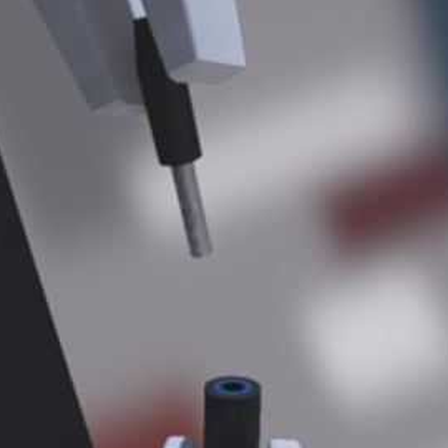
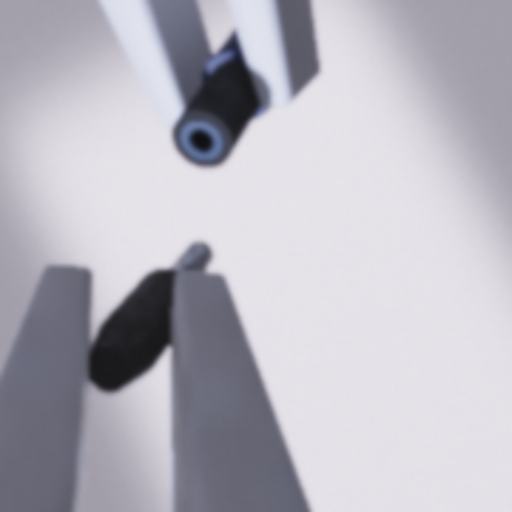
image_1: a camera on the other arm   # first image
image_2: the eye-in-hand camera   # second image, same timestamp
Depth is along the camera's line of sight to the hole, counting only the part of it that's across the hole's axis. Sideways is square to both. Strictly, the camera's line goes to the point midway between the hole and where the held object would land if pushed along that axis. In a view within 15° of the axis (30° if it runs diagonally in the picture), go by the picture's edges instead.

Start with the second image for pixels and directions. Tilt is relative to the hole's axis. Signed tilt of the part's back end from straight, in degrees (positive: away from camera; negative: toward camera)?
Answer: -18°

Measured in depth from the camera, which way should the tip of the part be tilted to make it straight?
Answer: Toward the camera
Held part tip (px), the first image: (202, 254)
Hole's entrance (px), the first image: (232, 387)
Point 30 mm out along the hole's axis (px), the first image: (236, 218)
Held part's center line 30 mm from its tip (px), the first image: (164, 84)
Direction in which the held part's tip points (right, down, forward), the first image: [0.17, 0.86, 0.48]
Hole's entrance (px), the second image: (201, 140)
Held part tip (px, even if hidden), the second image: (201, 252)
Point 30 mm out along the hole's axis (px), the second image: (126, 250)
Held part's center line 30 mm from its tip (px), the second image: (136, 334)
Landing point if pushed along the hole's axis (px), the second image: (249, 169)
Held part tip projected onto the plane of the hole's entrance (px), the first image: (201, 373)
